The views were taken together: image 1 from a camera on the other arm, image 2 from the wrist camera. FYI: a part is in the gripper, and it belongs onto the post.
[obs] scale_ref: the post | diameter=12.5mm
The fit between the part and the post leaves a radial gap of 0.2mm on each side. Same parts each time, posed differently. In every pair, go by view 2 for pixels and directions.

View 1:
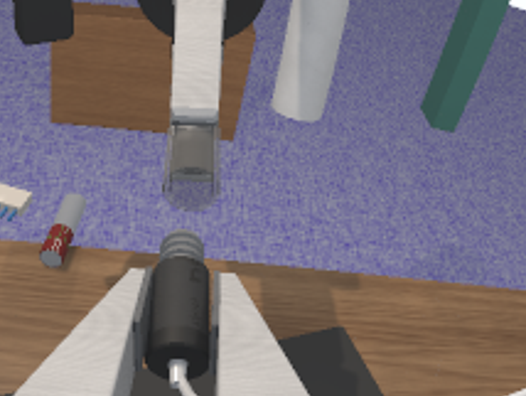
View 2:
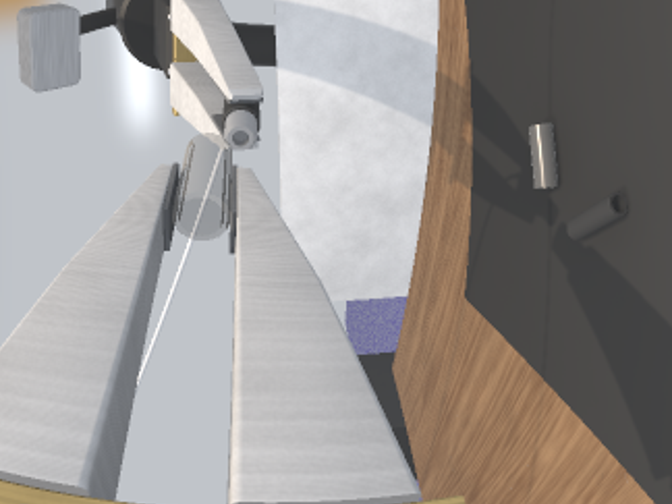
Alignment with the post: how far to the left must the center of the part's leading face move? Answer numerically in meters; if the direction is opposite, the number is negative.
-0.011
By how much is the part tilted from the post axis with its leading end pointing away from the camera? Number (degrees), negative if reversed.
-1
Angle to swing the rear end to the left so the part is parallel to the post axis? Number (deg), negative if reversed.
1
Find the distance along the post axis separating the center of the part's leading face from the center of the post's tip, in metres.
0.010 m

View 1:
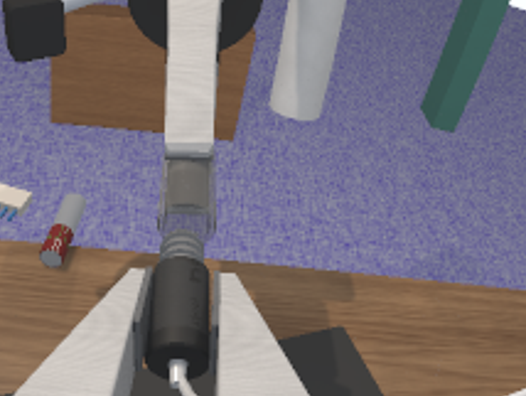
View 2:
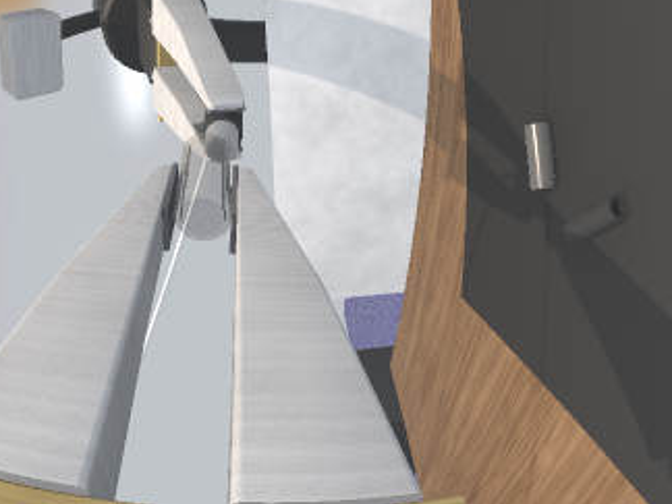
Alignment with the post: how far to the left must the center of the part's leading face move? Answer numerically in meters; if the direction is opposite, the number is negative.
-0.005
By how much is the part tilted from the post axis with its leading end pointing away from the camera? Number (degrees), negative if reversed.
0
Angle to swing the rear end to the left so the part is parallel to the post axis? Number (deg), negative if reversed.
2
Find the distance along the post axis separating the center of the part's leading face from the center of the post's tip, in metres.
0.000 m
